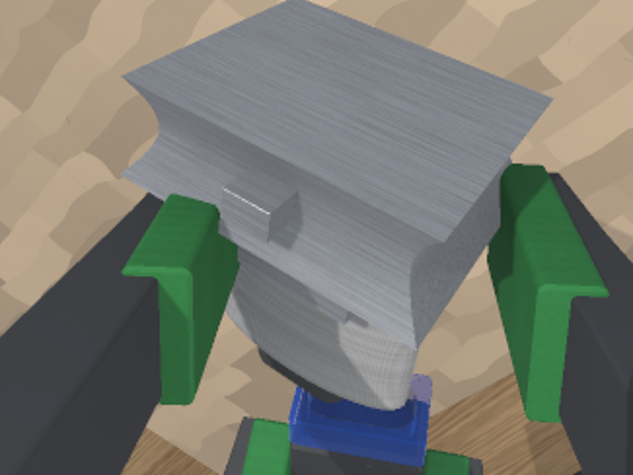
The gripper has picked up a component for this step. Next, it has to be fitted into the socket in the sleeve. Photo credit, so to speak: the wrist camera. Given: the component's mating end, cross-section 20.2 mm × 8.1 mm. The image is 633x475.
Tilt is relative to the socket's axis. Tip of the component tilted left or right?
Left
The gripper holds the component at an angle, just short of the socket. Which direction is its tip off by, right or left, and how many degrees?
Left, 7 degrees
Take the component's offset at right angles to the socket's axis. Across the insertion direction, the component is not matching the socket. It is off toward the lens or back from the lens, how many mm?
Back from the lens, 1.7 mm.
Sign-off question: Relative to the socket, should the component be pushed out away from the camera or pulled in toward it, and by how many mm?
In toward the camera, 1.7 mm
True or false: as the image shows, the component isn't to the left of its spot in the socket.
False
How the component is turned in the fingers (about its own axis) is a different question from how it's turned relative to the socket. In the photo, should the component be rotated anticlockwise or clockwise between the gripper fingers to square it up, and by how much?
It should be rotated 29° anticlockwise between the fingers.
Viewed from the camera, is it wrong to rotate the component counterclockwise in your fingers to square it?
No
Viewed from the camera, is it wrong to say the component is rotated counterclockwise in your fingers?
Yes
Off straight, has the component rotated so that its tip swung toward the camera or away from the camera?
Toward the camera
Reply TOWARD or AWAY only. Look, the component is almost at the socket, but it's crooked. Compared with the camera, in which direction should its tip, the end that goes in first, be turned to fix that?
AWAY
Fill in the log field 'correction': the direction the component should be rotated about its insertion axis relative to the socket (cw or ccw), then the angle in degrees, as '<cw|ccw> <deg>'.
ccw 22
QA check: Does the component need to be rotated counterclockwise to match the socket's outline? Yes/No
Yes
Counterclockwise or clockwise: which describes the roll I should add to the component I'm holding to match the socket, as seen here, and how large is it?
Counterclockwise, 22°.
